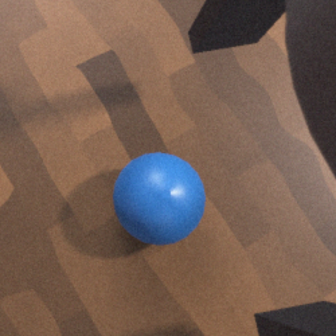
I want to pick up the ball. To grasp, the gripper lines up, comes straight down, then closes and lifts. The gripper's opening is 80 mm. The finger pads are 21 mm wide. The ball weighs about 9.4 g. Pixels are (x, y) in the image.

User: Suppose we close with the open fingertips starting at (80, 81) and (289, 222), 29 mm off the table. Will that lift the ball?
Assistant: No.
